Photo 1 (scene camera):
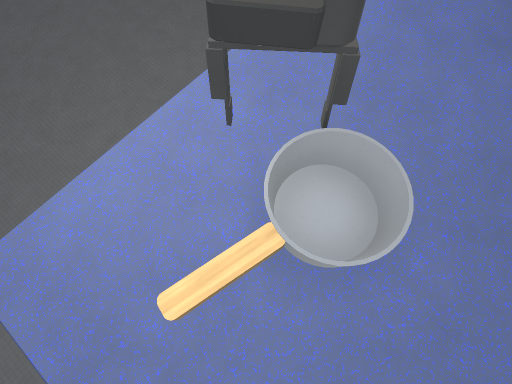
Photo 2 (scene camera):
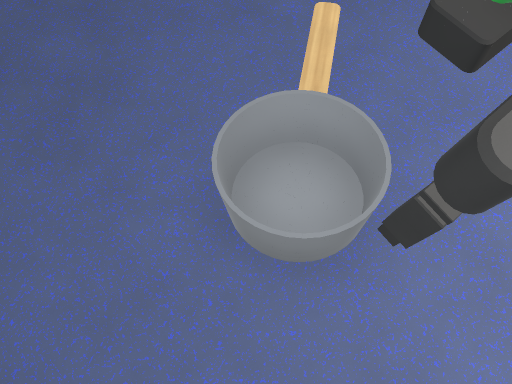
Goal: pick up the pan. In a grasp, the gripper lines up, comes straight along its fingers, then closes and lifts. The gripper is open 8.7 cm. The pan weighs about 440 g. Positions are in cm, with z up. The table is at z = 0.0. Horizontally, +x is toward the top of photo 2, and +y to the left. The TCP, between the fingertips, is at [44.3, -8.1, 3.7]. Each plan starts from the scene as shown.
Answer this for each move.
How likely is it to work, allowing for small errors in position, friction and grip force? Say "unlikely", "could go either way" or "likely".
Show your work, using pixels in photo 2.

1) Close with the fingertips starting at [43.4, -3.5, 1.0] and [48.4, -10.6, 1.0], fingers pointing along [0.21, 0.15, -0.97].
Open fingertips: [358, 226] and [443, 168]
Their height above the table: 1.0 cm
Way in: a finger hits the pan at [374, 209].
Answer: unlikely

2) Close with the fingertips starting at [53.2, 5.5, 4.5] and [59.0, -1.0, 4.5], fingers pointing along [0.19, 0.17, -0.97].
Open fingertips: [236, 92] and [316, 38]
Their height above the table: 4.5 cm
Way in: a finger hits the pan at [325, 39].
Answer: unlikely
